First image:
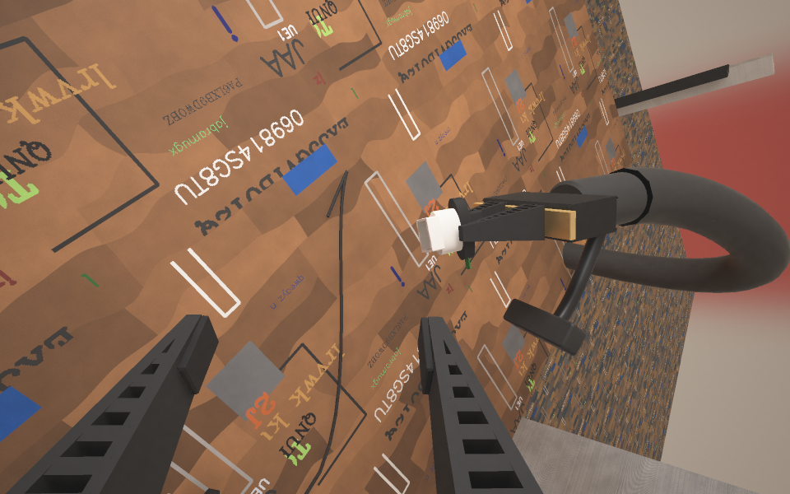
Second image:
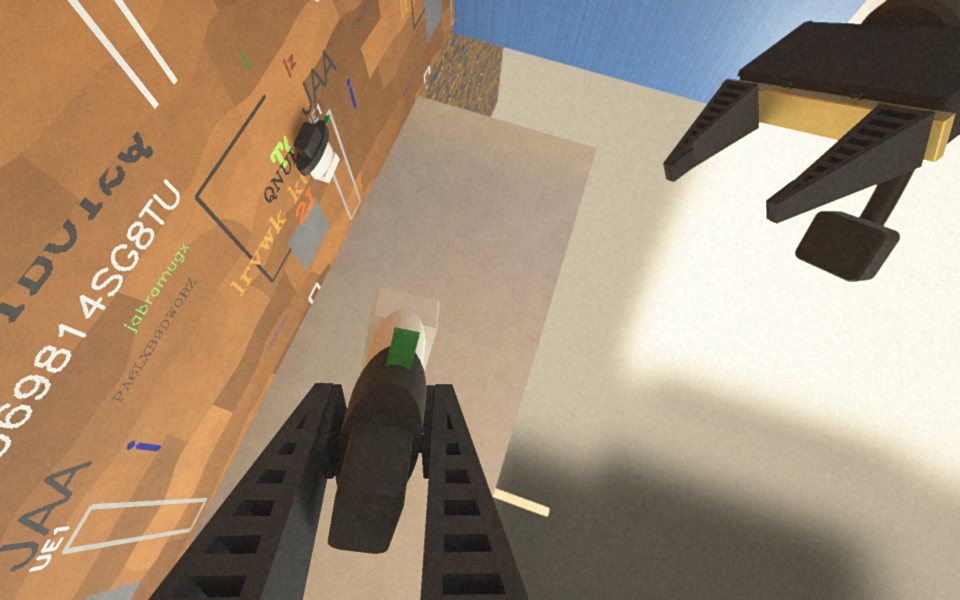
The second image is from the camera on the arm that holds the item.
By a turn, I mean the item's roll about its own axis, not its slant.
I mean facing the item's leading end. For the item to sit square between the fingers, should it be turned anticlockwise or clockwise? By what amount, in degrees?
clockwise, 13°
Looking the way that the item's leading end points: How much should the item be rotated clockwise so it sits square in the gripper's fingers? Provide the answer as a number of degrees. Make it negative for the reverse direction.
-13
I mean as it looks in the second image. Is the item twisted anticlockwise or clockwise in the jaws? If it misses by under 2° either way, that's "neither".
clockwise
